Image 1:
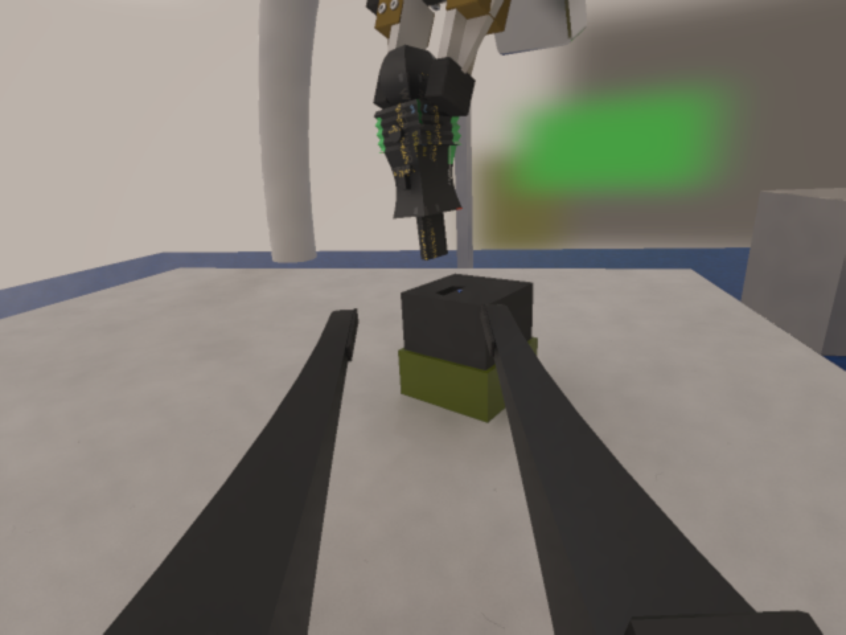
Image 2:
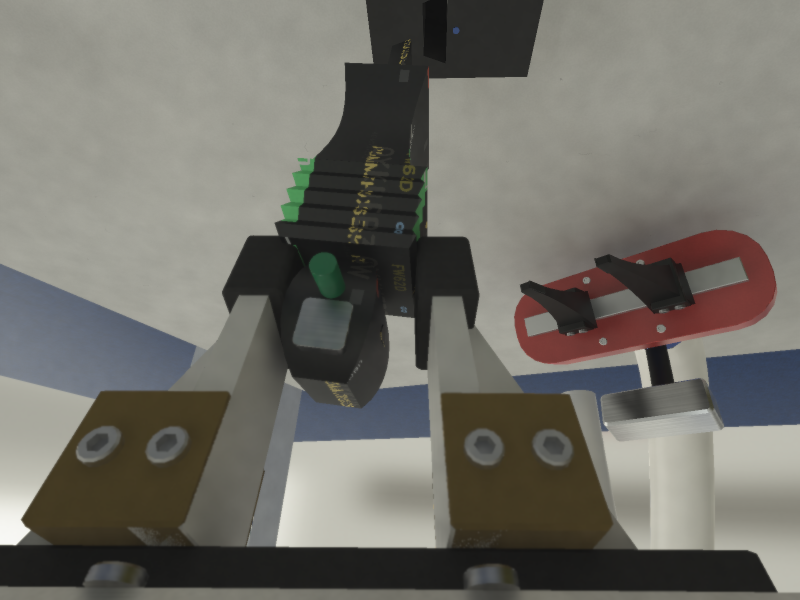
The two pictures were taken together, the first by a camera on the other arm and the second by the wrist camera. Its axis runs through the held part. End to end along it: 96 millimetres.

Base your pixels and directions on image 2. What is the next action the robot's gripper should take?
Swing the held part's rear end 5° to the right, pivoting on its tip. Shift the held part 8.6 mm to the right and 1.7 mm toward the viewer. Then slide it straight in.
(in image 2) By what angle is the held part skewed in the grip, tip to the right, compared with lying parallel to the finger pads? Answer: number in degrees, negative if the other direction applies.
8
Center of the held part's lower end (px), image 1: (433, 257)
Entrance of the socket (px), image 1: (449, 290)
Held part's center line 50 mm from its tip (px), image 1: (421, 156)
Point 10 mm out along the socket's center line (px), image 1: (449, 271)
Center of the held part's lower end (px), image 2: (403, 68)
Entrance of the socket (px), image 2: (434, 30)
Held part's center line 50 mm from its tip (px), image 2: (373, 202)
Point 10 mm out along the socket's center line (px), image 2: (434, 50)
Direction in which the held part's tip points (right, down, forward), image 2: [0.15, -0.88, 0.46]
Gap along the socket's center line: 16.6 mm
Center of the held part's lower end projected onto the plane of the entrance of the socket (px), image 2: (406, 34)
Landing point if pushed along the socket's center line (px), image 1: (435, 288)
